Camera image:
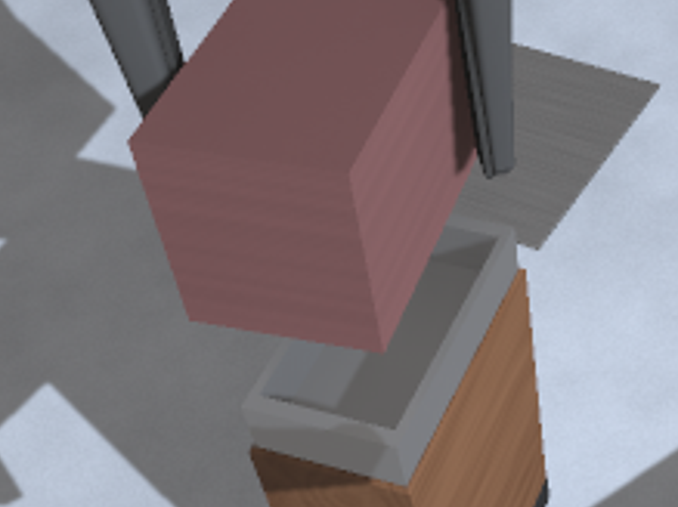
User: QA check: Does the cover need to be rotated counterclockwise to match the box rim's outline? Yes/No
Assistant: No
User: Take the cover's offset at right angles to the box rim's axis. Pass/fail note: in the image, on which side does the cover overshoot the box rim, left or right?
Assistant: Left
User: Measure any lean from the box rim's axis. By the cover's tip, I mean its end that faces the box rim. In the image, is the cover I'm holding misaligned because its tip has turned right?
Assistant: No
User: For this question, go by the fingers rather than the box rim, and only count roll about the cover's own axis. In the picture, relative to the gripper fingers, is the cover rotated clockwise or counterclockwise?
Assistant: It's rotated clockwise.
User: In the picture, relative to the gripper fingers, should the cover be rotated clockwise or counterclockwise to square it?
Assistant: It should be rotated counterclockwise.
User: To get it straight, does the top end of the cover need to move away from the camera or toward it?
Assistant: Toward
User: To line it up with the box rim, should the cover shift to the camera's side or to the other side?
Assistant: the camera's side
